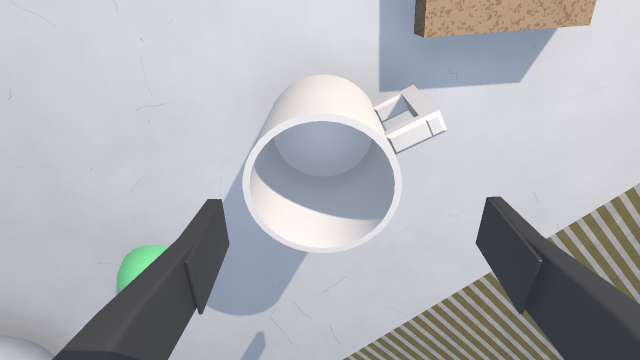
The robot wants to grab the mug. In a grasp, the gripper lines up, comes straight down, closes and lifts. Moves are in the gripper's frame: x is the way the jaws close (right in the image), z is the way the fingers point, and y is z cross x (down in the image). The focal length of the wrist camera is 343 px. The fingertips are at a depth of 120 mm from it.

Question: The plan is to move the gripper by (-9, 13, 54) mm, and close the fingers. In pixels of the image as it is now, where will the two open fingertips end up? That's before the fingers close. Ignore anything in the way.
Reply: (239, 183) and (414, 182)

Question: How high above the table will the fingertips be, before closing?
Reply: 84 mm

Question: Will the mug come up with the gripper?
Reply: Yes

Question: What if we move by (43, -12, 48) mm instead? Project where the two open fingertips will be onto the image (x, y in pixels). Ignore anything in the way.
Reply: (342, 139) and (539, 137)

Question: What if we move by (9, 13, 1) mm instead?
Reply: (254, 250) and (496, 249)

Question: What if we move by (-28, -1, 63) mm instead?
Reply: (202, 150) and (375, 149)

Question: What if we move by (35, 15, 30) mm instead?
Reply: (325, 211) and (525, 210)

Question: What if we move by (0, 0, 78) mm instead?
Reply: (262, 141) and (423, 139)

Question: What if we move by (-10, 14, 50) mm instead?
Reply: (235, 188) and (414, 187)

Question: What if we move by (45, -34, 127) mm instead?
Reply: (340, 62) and (481, 60)
